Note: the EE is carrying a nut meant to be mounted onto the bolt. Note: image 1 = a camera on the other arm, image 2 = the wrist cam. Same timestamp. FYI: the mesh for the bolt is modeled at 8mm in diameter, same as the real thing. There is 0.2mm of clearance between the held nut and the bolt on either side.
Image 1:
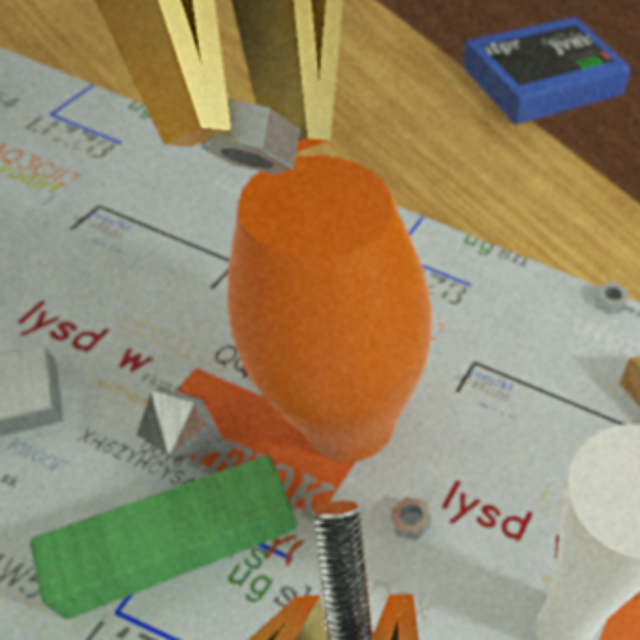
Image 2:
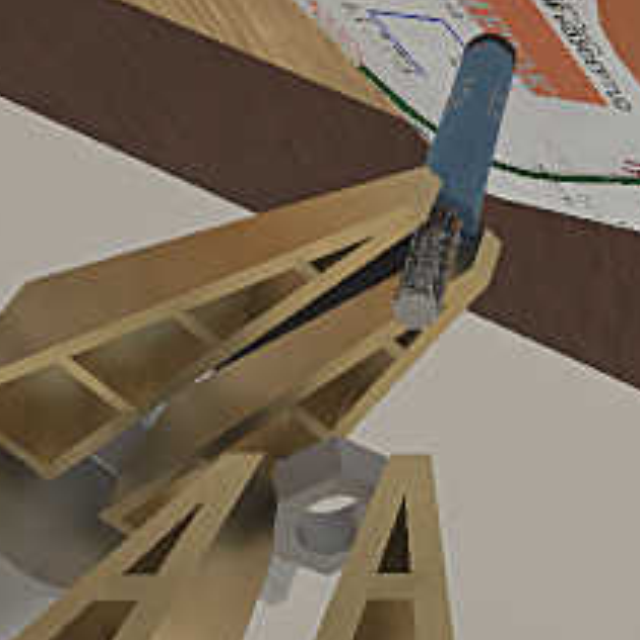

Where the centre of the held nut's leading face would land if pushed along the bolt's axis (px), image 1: (289, 490)
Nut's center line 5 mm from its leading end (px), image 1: (252, 129)
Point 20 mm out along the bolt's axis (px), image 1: (323, 392)
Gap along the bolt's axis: 58.0 mm

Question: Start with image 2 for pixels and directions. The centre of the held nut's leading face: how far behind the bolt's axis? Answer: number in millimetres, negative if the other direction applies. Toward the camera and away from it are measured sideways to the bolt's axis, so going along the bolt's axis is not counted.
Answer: -15.0

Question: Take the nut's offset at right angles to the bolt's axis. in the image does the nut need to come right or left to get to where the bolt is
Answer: right
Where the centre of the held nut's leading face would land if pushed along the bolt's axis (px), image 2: (414, 230)

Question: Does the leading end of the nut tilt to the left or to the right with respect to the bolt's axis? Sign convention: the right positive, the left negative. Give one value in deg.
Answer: -17.6

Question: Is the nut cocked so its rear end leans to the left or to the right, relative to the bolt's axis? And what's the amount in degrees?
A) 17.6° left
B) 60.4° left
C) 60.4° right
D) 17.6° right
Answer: D
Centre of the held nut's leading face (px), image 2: (329, 484)
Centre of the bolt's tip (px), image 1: (336, 507)
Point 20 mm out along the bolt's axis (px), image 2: (392, 386)
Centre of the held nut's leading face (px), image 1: (247, 158)
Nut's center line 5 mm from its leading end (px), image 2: (333, 514)
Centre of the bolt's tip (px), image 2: (415, 311)

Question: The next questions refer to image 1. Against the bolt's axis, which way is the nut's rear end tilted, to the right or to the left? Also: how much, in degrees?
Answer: Right, 15.7°

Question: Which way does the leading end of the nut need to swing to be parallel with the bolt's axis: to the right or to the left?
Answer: Right

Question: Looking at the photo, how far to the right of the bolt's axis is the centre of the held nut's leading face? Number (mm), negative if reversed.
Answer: -7.4

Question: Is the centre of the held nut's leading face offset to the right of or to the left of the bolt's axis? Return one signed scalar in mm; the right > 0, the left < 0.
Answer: -7.4
